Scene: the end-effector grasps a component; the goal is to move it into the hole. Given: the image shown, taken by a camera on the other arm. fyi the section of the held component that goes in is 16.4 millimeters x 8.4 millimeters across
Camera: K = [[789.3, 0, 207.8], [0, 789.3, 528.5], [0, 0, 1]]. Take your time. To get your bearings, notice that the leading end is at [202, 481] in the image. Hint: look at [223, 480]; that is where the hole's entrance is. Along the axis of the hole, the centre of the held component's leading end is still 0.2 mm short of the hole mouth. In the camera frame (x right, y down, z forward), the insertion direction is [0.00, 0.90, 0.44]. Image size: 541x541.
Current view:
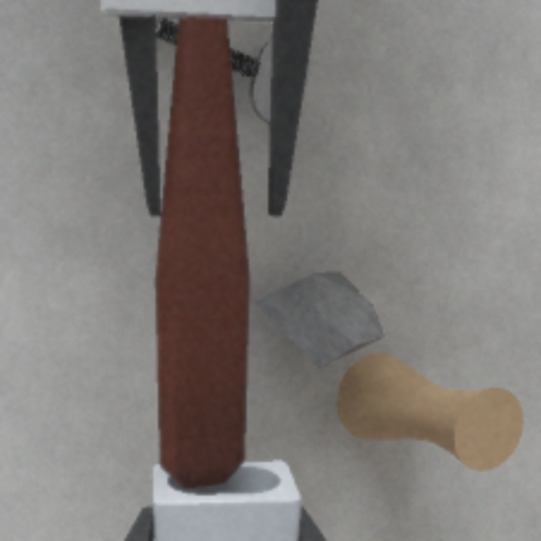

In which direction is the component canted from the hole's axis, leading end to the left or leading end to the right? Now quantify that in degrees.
0 degrees
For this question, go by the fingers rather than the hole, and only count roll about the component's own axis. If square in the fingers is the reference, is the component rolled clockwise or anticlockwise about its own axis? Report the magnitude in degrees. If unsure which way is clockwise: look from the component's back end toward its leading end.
anticlockwise, 16 degrees
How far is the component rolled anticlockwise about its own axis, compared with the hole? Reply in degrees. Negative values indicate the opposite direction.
+16
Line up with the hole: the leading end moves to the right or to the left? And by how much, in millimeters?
right, 4 mm
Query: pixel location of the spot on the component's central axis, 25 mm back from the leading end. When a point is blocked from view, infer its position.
[202, 349]
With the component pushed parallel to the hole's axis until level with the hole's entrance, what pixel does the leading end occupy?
[202, 482]
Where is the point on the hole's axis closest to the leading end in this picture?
[223, 479]
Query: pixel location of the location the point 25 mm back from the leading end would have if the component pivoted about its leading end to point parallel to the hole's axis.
[202, 349]
